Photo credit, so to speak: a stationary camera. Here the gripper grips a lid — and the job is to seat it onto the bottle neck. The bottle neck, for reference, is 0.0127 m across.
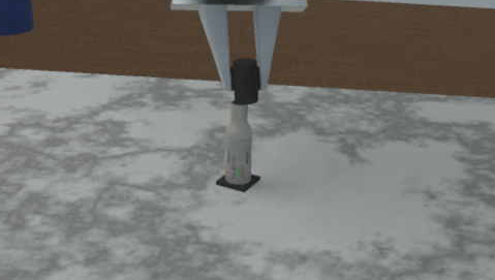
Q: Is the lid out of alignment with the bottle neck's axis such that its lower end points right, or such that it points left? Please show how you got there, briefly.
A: Lower end at [246, 100]
20 mm back along its center line: [245, 74]
If it were straight, that would be at [247, 74]
The difference has a component of 1.8 px left
At about 1.38 px/mm, that's 1.8 / 1.38 = 1.3 mm
Its back end leans asin(1.3 / 20) = 4° that way, so its lower end points right
Final answer: right

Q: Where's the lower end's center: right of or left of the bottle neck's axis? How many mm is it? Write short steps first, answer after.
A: Lower end at [246, 100], bottle neck at [239, 102]
Gap along the axis ≈ 1.6 mm
Pushed straight on, it lands at [246, 102]
Its miss has a component of 7.1 px right
Scale that way ≈ 1.35 px/mm
Offset = 7.1 / 1.35 = 5.3 mm
Final answer: right, 5.3 mm

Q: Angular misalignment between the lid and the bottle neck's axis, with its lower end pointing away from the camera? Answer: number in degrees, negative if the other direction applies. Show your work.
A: If it were straight, the lid would be seen about 70° from end-on
It's seen about 69° from end-on
Its back end leans 70 - 69 = 1° toward the camera, so its lower end points away from the camera
Final answer: 1

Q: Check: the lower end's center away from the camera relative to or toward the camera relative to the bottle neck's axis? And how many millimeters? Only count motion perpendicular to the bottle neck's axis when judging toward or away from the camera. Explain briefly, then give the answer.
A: Lower end at [246, 100], bottle neck at [239, 102]
Gap along the axis ≈ 1.6 mm
Pushed straight on, it lands at [246, 102]
Its miss has a component of 0.3 px away from the camera
Scale that way ≈ 0.47 px/mm
Offset = 0.3 / 0.47 = 0.6 mm
Final answer: away, 0.6 mm
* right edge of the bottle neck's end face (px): [247, 102]
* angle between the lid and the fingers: 30°
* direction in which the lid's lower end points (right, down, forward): [0.01, 0.89, 0.46]
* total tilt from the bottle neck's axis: 4°
